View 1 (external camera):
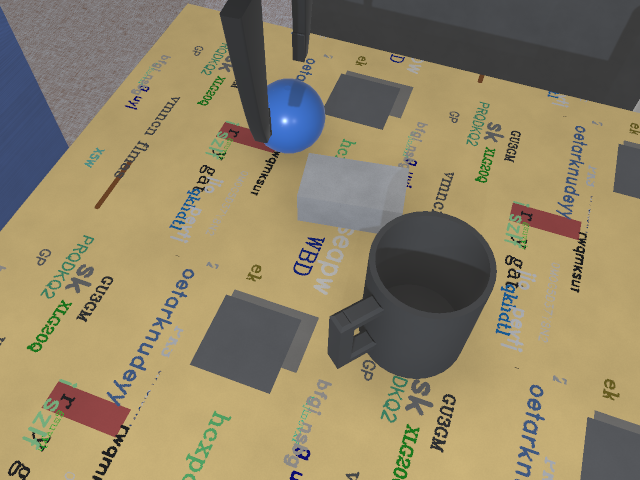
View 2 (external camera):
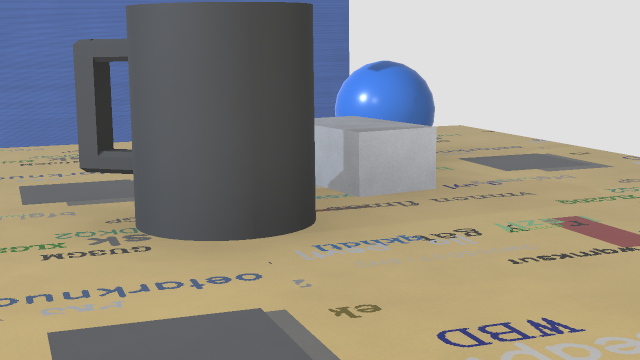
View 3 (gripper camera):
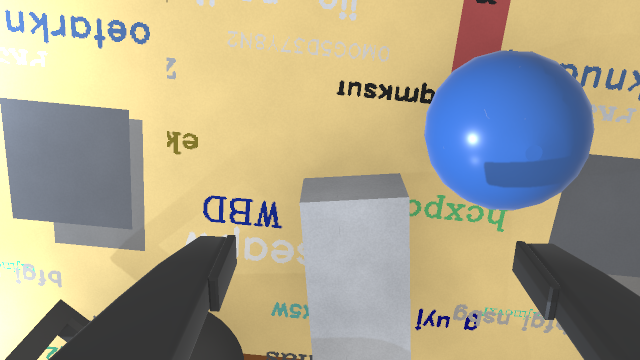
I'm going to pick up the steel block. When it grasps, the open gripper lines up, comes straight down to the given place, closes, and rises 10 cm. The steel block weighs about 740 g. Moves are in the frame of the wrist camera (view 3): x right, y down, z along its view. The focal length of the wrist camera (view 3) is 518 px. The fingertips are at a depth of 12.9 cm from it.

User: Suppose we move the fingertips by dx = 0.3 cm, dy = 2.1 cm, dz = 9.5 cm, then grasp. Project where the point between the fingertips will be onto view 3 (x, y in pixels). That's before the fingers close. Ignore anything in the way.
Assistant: (357, 269)

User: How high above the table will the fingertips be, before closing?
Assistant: 1.6 cm

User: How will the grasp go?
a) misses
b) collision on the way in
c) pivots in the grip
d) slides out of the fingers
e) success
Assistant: e

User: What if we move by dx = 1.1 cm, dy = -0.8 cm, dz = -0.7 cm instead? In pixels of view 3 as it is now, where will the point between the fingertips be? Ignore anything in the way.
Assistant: (425, 220)

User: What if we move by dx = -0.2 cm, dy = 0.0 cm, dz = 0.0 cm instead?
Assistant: (364, 252)

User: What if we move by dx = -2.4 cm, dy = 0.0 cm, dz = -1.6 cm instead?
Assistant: (270, 263)

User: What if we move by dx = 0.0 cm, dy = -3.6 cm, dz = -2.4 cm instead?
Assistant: (387, 92)
